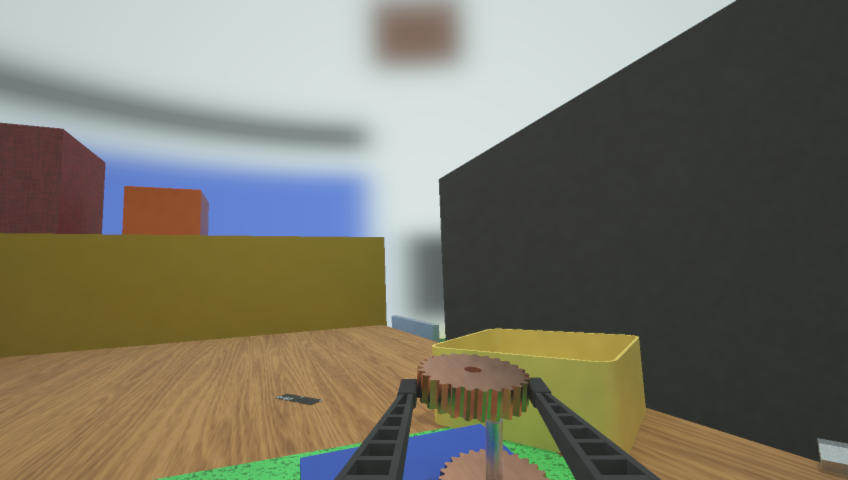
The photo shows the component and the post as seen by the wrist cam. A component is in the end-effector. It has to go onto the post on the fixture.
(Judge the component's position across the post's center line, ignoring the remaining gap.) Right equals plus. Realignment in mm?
11 mm
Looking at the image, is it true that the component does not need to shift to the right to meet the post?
No
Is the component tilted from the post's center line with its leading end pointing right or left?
Left
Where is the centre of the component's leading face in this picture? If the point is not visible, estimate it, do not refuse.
(471, 396)
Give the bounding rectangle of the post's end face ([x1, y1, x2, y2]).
[485, 416, 503, 424]
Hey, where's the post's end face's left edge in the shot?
(485, 419)
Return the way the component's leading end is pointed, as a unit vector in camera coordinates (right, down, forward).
[-0.06, 1.00, -0.01]
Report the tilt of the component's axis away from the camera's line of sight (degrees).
69°
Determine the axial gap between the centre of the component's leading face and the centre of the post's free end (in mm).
11 mm
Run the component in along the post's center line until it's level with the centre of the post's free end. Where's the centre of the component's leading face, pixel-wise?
(471, 420)
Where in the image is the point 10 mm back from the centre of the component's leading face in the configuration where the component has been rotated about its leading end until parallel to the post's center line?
(471, 374)
